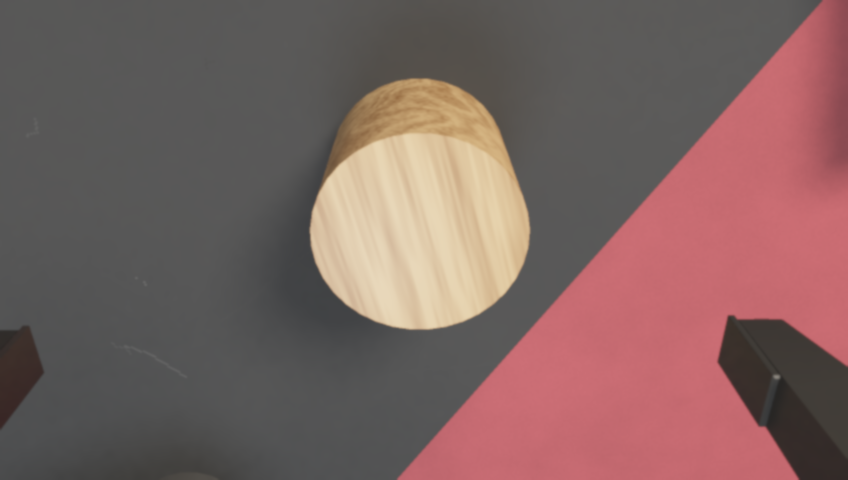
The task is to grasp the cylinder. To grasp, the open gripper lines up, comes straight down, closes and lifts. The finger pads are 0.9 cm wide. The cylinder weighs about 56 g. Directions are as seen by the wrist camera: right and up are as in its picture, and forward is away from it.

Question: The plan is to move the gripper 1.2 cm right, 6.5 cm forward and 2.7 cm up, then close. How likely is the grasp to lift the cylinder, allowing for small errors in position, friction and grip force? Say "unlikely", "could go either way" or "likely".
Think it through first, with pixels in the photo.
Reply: Open fingertips: (233, 197) and (658, 192)
Their height above the table: 3.0 cm
Way in: clear.
The fingers overlap it by 1.7 cm from their tips.
Width at the pads: 4.9 cm
Once gripped, the pads press on it head-on.
Weight: about 56 g
Center of mass: (419, 197), 0.3 cm horizontally from the middle of where it's gripped
The pads can hold that.
Answer: likely

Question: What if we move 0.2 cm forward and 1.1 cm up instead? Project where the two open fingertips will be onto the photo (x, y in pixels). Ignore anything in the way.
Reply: (45, 276) and (715, 266)

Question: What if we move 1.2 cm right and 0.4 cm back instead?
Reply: (100, 353) and (812, 342)

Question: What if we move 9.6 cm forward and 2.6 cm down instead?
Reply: (220, 384) and (581, 379)

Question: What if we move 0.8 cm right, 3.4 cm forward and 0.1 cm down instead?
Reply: (169, 328) and (688, 320)

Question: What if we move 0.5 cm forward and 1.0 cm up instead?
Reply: (54, 282) and (709, 272)
